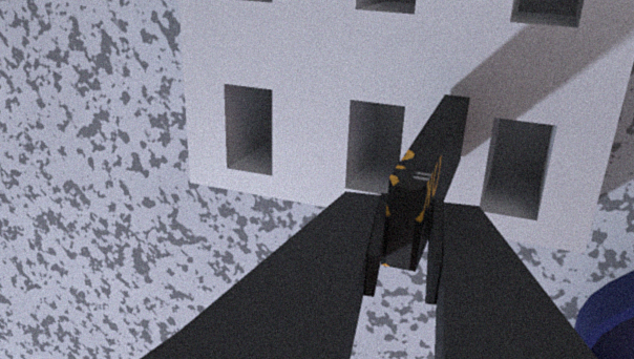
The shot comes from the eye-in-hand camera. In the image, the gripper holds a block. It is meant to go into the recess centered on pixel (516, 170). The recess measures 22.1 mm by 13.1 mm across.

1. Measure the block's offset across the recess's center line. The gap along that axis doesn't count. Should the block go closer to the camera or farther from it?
Farther
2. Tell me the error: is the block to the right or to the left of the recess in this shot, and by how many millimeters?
To the left, 16.2 millimeters
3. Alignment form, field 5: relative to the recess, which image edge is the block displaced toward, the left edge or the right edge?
Left edge
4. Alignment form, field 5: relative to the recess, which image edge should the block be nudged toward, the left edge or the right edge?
Right edge
